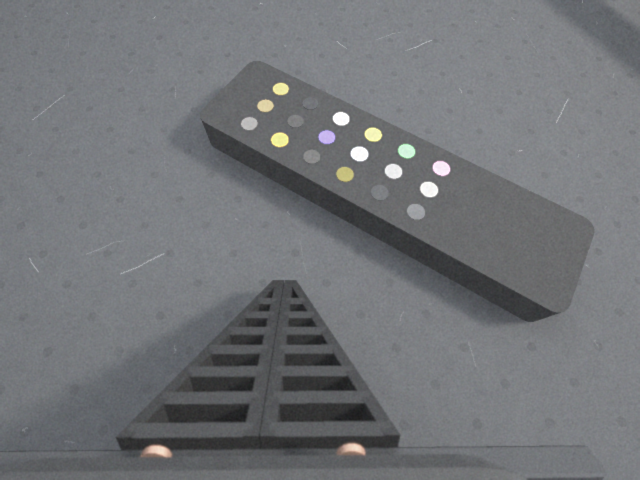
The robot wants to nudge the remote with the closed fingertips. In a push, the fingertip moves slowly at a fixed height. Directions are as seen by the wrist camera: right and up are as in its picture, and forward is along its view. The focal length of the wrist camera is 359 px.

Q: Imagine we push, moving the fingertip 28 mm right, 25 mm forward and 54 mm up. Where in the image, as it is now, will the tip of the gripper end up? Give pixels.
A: (354, 157)

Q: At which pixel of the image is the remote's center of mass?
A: (381, 178)

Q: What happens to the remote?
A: It slides, and turns clockwise by about 20° (seen from above).

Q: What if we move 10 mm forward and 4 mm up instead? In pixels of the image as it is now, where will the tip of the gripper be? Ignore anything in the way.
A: (287, 276)

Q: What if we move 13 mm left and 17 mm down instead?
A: (248, 335)
